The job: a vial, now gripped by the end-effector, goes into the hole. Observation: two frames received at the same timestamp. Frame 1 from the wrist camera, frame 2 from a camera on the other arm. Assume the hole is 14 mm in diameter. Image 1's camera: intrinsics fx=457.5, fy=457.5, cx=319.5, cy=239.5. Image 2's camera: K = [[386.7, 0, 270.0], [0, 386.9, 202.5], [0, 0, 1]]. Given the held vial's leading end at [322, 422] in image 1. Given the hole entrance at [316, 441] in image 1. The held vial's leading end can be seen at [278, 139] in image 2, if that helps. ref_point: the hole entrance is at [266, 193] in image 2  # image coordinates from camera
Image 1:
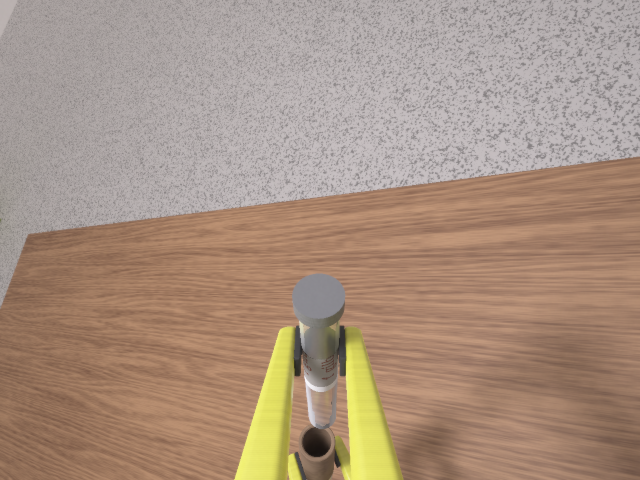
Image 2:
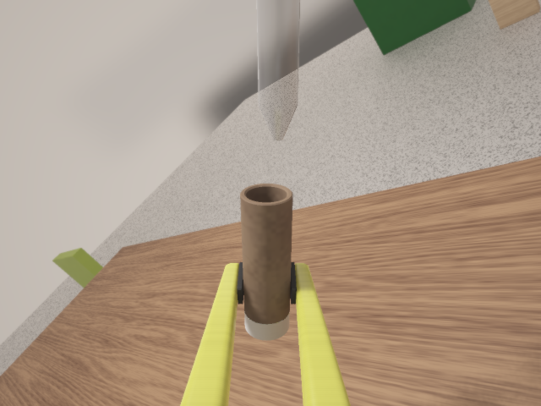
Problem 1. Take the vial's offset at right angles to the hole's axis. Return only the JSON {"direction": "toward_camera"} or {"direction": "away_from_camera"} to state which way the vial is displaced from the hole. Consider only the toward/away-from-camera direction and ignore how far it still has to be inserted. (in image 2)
{"direction": "away_from_camera"}
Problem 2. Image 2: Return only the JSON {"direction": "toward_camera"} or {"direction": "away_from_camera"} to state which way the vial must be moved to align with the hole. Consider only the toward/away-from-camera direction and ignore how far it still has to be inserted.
{"direction": "toward_camera"}
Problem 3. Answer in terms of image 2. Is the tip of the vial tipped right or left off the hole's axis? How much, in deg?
0 degrees
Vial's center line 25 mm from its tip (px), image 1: [322, 403]
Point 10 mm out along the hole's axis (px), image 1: [316, 435]
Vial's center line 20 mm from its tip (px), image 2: [278, 74]
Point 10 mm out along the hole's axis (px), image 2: [266, 165]
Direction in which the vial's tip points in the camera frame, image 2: [0.01, 0.91, 0.42]
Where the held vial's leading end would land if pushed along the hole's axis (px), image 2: [277, 190]
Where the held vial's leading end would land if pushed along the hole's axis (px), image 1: [322, 434]
